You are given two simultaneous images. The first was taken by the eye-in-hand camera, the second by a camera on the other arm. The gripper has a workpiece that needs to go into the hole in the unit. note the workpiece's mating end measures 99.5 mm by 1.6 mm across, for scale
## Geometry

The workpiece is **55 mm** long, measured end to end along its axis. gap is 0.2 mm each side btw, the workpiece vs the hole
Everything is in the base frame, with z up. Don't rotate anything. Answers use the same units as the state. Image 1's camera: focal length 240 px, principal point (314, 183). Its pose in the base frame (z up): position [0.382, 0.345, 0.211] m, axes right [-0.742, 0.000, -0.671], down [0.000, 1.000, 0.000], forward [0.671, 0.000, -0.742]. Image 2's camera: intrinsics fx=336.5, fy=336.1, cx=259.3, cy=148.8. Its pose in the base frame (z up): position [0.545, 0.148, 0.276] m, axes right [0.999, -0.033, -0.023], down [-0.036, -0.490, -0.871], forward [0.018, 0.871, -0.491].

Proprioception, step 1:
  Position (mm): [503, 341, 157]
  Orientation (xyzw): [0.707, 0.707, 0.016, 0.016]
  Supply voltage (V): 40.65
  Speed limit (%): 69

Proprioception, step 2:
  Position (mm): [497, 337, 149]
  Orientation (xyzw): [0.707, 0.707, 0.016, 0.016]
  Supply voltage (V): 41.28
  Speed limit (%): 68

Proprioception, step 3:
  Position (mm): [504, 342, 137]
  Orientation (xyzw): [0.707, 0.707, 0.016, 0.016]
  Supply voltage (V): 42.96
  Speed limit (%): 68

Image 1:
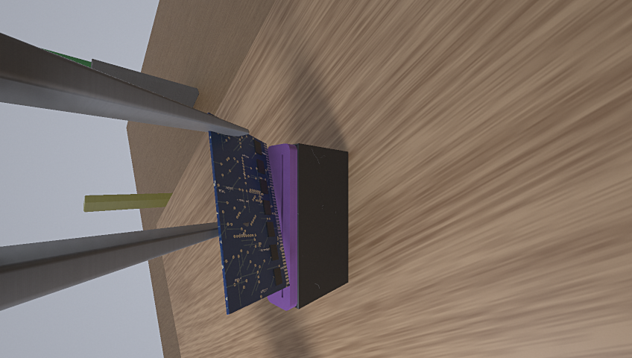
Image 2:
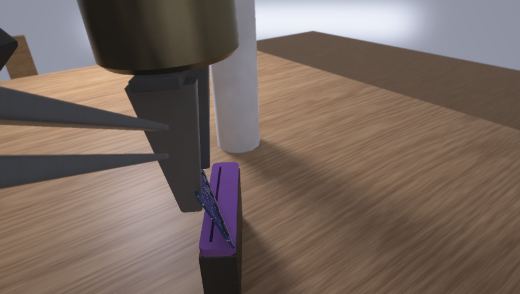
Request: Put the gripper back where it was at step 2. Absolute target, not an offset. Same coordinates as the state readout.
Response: [497, 337, 149]
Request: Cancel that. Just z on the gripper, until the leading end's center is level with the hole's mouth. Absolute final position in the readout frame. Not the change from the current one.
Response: [504, 342, 133]
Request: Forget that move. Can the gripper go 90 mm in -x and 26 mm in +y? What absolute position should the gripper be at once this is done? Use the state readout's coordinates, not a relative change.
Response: [414, 368, 137]
